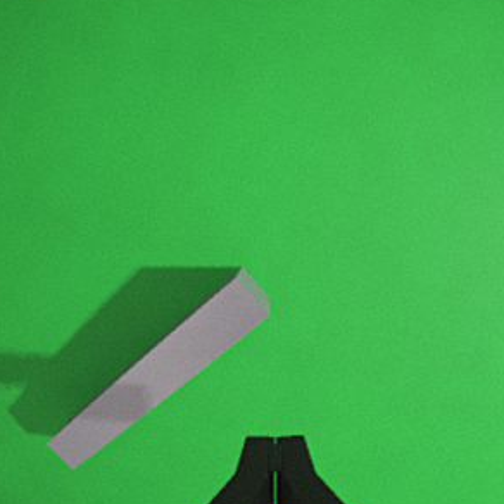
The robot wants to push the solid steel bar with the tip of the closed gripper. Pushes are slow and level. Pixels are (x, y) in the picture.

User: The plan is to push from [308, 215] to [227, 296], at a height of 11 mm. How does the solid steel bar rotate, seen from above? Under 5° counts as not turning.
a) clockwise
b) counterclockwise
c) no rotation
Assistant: c
